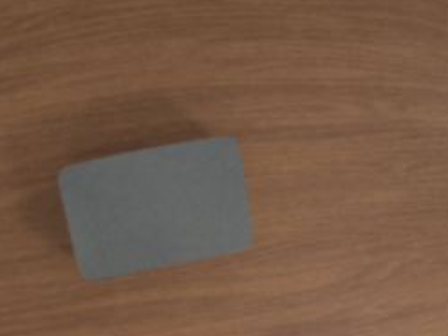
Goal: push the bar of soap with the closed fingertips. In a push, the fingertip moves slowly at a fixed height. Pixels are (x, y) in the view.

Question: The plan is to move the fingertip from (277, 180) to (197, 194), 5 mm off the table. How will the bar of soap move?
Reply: It slides along with almost no turn.
